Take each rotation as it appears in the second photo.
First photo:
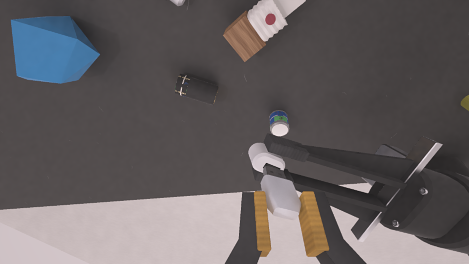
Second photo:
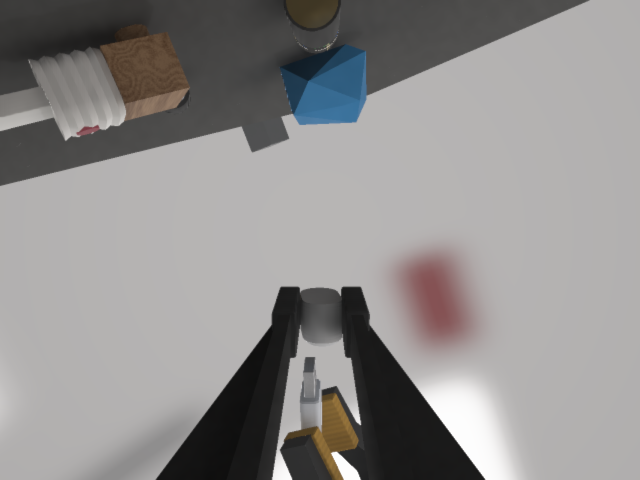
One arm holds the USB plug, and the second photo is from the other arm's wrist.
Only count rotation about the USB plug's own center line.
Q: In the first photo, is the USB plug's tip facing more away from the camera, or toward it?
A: Away
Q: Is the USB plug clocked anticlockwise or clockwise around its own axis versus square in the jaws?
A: Anticlockwise
